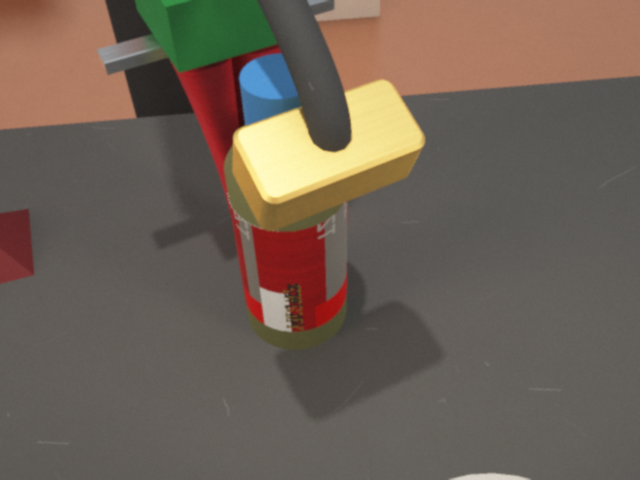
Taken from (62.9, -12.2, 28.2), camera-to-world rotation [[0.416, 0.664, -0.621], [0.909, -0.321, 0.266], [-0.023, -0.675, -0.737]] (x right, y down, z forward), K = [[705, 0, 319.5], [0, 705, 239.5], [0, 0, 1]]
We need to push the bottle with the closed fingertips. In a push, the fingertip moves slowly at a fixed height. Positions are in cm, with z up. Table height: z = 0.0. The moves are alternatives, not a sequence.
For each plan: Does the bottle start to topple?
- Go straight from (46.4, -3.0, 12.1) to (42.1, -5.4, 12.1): Yes
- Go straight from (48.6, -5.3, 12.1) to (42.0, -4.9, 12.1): Yes
